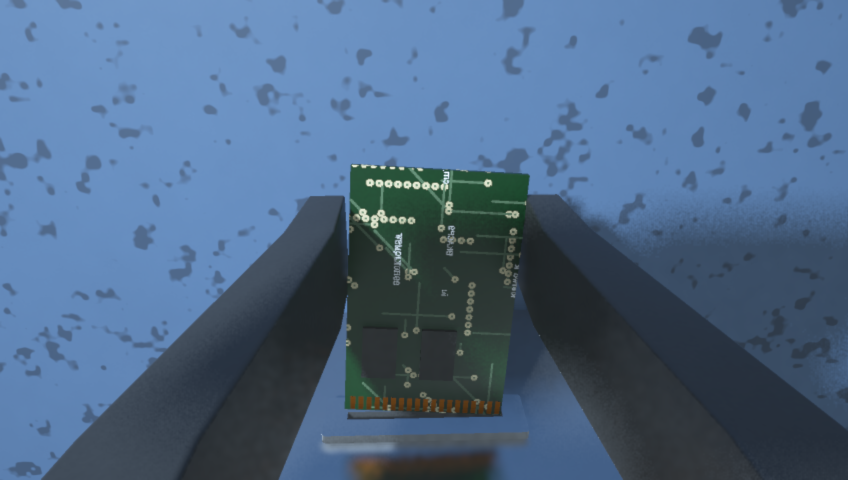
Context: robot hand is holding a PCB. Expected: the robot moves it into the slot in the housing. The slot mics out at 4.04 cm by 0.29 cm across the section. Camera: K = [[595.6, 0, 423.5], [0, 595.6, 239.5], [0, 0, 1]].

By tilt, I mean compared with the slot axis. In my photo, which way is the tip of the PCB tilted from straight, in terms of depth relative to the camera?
Toward the camera

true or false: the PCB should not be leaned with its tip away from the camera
false

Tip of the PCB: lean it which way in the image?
Right

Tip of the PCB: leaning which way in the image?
Left

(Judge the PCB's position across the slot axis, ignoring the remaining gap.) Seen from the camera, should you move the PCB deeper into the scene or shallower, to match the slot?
Deeper
